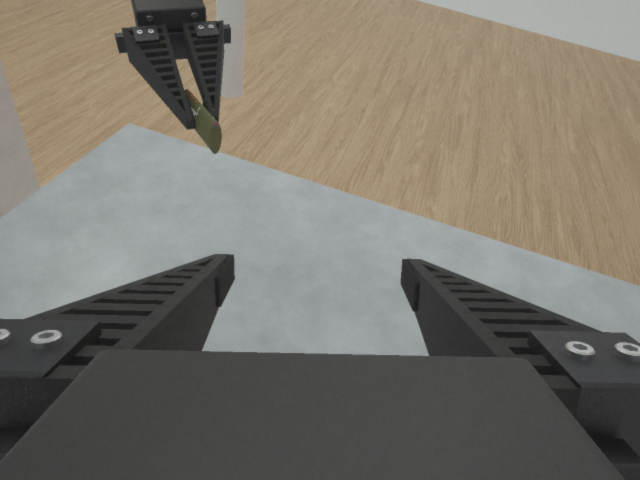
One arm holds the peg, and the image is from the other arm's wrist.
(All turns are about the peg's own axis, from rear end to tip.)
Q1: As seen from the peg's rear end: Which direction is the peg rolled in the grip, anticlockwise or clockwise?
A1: anticlockwise
